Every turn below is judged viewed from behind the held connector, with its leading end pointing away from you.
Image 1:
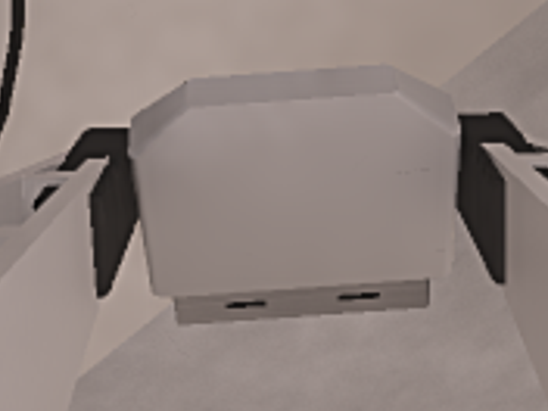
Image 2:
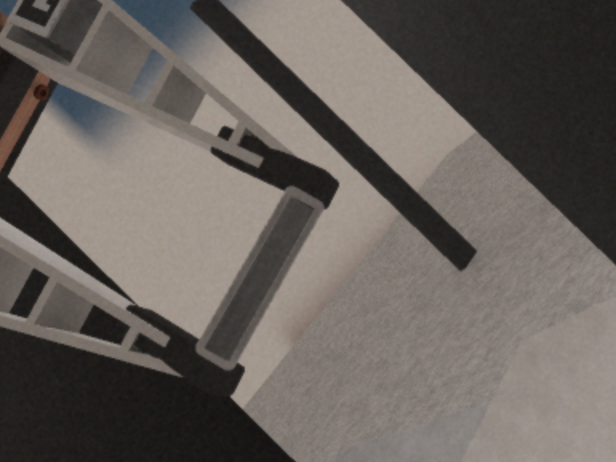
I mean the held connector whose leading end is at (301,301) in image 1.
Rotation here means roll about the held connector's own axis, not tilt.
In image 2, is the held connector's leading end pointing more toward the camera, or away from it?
Toward

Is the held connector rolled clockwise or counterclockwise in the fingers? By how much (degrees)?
Counterclockwise, 3°
